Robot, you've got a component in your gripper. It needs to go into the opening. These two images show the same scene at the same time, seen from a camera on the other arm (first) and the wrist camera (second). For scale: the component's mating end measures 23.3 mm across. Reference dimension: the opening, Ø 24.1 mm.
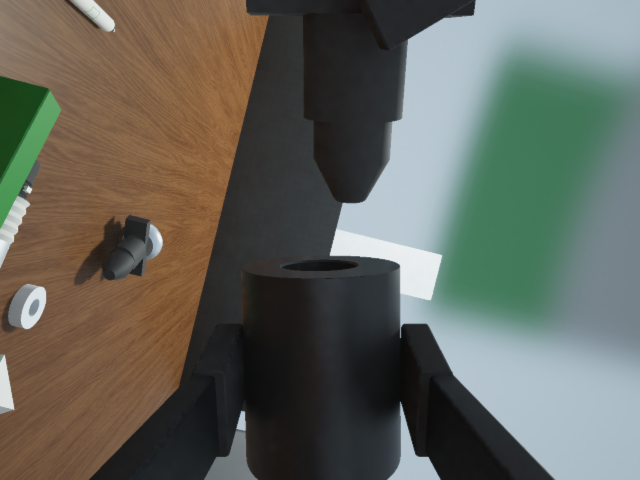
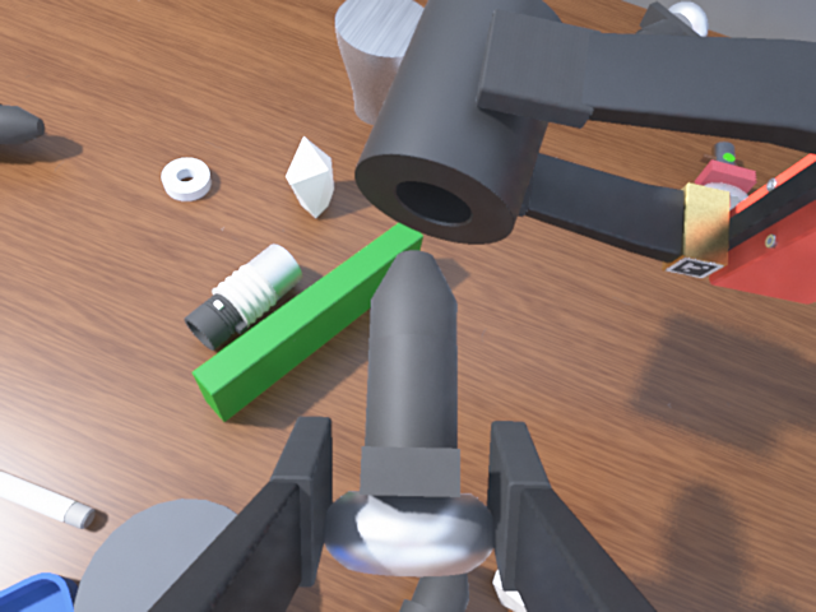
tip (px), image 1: (350, 198)
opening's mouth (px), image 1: (319, 264)
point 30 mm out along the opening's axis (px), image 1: (317, 170)
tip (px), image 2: (415, 257)
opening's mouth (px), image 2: (432, 204)
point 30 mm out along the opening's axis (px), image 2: (398, 294)
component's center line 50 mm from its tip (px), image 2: (411, 443)
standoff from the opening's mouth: 21.2 mm
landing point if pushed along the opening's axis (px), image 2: (440, 191)
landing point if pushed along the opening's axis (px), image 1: (350, 265)
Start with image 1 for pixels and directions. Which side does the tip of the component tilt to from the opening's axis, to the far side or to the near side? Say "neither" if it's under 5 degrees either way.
far side
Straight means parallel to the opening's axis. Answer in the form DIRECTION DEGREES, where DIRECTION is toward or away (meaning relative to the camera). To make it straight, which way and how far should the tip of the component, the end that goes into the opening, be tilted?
toward 18
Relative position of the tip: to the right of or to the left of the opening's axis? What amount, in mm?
right, 10.0 mm
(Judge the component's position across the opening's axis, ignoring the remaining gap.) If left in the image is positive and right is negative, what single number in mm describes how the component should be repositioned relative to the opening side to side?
+10.0 mm
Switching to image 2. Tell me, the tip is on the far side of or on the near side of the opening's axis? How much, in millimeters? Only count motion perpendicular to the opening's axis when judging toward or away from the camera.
near side, 10.0 mm
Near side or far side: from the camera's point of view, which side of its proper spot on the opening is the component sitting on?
Near side
